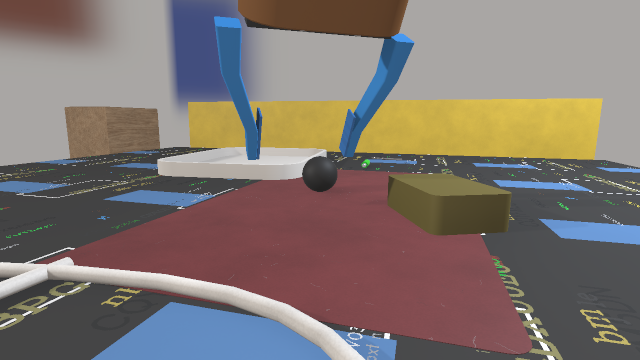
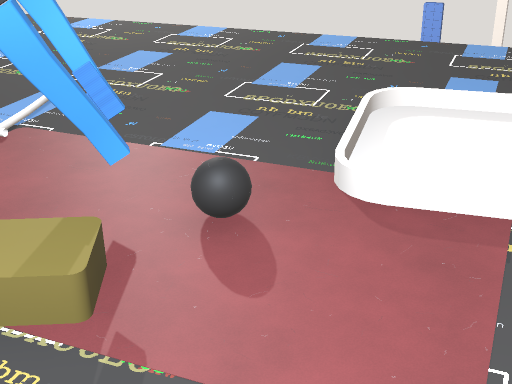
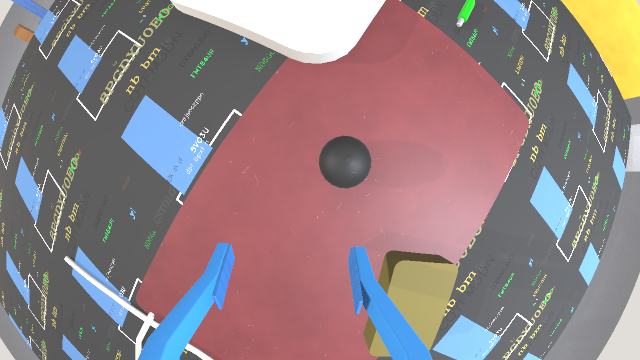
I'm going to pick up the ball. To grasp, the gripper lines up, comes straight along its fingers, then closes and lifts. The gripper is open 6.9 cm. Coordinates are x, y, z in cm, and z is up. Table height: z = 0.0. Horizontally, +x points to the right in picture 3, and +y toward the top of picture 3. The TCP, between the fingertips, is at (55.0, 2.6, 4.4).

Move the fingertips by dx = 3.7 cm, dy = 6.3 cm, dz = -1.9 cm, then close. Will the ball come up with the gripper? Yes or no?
Yes

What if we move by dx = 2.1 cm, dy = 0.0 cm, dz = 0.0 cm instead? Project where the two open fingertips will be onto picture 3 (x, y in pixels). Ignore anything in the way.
(267, 252) and (382, 252)

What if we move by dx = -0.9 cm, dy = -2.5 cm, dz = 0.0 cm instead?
(223, 287) and (334, 292)

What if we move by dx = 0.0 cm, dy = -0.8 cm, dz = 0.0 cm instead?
(234, 264) and (349, 267)

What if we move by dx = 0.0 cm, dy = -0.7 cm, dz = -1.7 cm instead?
(240, 253) and (344, 256)

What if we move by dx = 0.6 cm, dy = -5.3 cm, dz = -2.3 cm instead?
(255, 309) and (349, 310)

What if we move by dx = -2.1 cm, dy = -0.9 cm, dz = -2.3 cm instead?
(215, 251) and (313, 256)
